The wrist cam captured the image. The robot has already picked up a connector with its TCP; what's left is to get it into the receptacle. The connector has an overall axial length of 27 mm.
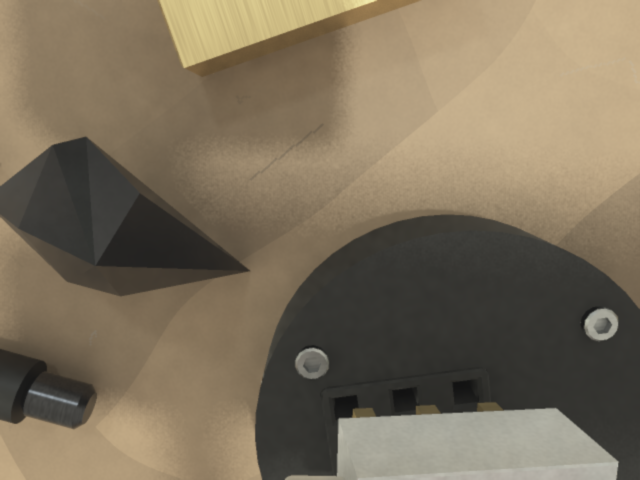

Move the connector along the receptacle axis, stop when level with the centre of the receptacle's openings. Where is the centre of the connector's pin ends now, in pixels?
[417, 427]
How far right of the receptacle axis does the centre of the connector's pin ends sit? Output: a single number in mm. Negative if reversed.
2
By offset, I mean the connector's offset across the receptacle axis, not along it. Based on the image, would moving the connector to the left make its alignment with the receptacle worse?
No
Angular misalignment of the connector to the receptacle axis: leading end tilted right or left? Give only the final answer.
Left
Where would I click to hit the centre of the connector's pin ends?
[423, 443]
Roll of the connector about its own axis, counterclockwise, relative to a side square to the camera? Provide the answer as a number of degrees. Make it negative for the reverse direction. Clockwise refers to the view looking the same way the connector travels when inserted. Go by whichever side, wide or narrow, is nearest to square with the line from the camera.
-30
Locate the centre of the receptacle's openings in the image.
[409, 428]
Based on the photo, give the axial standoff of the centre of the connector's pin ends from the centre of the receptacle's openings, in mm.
6
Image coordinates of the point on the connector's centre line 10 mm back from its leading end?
[442, 475]
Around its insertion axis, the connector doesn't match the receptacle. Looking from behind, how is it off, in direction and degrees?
Clockwise by 9°
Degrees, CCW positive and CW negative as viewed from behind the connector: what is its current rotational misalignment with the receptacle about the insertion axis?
-9°
